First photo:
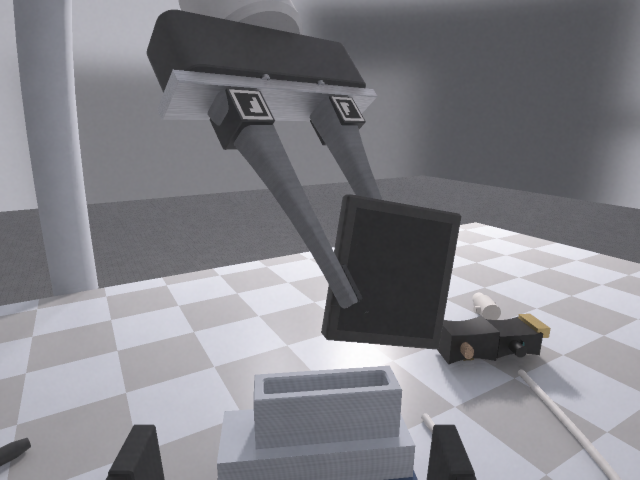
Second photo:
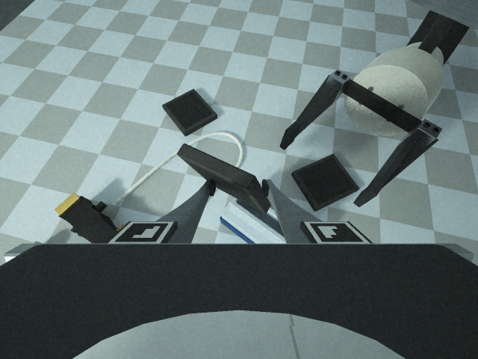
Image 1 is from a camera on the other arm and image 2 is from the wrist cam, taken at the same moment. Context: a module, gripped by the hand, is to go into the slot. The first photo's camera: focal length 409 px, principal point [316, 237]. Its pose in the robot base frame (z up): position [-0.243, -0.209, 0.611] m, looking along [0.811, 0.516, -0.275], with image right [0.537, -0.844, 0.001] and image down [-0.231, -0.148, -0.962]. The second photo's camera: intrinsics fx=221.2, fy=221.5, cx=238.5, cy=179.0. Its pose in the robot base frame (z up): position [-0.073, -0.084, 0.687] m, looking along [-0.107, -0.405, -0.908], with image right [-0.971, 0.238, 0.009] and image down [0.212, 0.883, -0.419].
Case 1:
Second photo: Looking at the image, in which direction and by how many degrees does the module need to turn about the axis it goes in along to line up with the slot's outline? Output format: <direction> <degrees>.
clockwise 6

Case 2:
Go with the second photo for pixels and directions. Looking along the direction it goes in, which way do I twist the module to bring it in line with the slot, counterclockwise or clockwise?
Twist it 6° clockwise.

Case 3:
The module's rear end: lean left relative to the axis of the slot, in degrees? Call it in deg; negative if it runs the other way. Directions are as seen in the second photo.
+15

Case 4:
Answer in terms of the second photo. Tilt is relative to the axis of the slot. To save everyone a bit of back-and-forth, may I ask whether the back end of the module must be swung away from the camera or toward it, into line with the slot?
Away

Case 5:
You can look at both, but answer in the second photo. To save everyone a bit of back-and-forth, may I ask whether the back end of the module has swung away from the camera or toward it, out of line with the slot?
Toward

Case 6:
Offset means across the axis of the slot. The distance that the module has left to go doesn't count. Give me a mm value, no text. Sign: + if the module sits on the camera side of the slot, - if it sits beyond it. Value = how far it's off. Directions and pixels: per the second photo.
-8.0

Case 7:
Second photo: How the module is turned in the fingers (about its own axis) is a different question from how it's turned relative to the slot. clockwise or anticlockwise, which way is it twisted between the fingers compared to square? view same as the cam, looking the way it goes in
clockwise

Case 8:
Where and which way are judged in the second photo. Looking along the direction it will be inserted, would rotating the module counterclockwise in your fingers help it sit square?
Yes

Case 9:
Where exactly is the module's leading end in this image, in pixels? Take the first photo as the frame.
[380, 342]

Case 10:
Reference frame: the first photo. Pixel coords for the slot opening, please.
[326, 381]

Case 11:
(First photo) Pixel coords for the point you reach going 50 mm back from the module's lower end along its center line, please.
[399, 231]

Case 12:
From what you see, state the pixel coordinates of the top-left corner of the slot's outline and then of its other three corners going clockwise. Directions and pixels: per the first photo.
[263, 379], [383, 370], [390, 384], [263, 393]

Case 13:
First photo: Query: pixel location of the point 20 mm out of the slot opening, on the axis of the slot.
[326, 341]

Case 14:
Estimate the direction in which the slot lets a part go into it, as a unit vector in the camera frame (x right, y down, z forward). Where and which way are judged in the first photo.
[0.00, 0.96, 0.27]

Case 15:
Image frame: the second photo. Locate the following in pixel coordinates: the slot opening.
[264, 215]

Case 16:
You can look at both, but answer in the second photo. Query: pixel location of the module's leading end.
[240, 194]

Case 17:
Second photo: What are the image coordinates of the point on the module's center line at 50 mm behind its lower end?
[219, 171]

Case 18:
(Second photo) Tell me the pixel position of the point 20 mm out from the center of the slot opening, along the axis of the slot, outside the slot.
[267, 208]

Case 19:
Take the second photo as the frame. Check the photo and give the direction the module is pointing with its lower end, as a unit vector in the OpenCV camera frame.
[0.26, 0.35, 0.90]

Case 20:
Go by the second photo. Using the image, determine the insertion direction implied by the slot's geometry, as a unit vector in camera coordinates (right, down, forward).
[-0.01, 0.42, 0.91]

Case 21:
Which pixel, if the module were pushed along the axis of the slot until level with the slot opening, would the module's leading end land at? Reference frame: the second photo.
[240, 201]

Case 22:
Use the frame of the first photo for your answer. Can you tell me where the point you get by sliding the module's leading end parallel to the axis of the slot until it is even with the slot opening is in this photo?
[378, 374]
